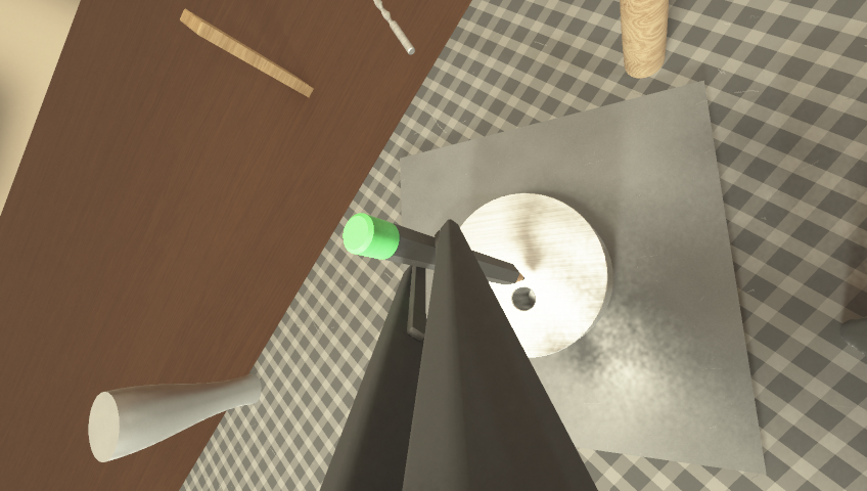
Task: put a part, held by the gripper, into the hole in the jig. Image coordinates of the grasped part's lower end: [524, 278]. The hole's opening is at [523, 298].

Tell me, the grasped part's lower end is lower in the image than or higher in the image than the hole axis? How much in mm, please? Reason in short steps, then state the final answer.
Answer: Leading end at [524, 278], hole at [523, 298]
Gap along the axis ≈ 17.6 mm
Pushed straight in, it lands at [532, 279]
Its miss has a component of 19.3 px toward the top of the picture
Scale that way ≈ 1.79 px/mm
Offset = 19.3 / 1.79 = 10.8 mm
So: higher, 10.8 mm

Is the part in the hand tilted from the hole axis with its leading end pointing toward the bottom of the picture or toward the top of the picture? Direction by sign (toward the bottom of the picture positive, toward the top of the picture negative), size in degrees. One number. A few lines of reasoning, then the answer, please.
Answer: Leading end at [524, 278]
50 mm back along its center line: [481, 267]
If it were straight, that would be at [490, 275]
The difference has a component of 9.0 px toward the top of the picture
At about 2.45 px/mm, that's 9.0 / 2.45 = 3.7 mm
Its back end leans asin(3.7 / 50) = 4° that way, so its leading end points toward the bottom of the picture
So: +4

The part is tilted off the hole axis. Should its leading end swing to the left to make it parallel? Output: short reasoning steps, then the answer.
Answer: Leading end at [524, 278]
50 mm back along its center line: [481, 267]
If it were straight, that would be at [490, 275]
The difference has a component of 8.5 px to the left
At about 2.3 px/mm, that's 8.5 / 2.3 = 3.7 mm
Its back end leans asin(3.7 / 50) = 4° that way, so its leading end points to the right
So: yes
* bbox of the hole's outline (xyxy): [512, 286, 535, 310]
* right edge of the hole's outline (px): [535, 298]
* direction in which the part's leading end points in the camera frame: [0.55, 0.17, 0.82]
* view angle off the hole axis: 16 degrees
